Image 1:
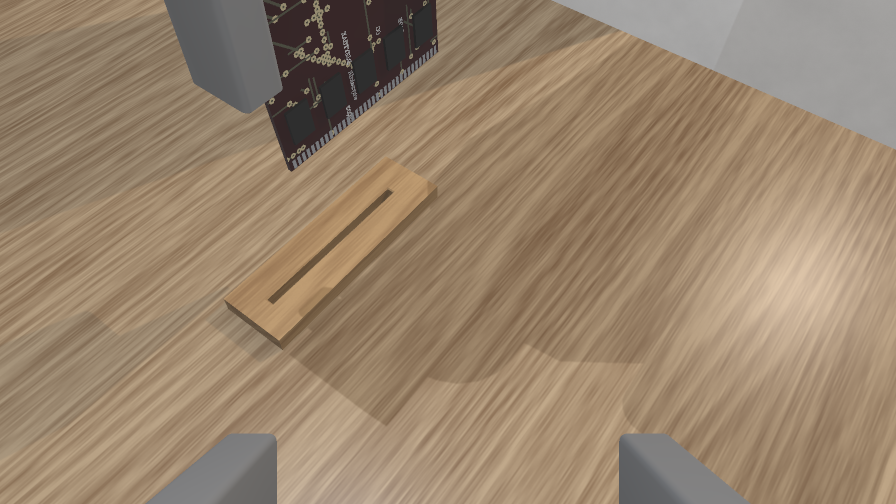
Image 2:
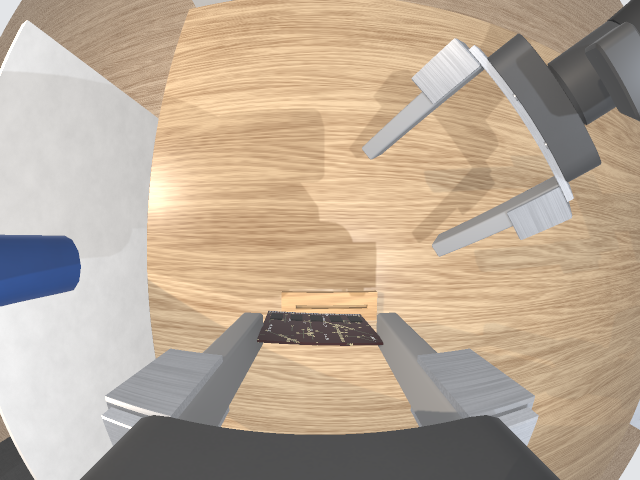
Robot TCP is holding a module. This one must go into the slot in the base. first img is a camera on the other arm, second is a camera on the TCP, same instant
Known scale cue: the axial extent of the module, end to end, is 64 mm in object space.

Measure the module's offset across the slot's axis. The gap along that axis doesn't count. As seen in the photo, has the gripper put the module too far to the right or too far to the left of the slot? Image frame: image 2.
It has put it too far to the left.
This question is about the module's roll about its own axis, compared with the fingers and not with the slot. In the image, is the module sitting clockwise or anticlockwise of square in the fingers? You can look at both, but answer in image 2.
clockwise
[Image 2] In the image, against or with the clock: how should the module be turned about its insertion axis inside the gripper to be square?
against the clock
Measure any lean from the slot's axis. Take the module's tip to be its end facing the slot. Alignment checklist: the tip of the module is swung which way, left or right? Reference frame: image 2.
left
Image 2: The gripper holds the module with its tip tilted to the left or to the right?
The tip is tilted to the left.
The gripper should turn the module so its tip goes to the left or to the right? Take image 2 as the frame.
So the tip goes to the right.
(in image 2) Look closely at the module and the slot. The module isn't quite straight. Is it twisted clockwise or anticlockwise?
clockwise
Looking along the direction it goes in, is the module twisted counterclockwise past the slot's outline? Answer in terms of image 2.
No.
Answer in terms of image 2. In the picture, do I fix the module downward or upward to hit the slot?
Fix it downward in the picture.
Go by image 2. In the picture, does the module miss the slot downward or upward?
It misses upward in the picture.
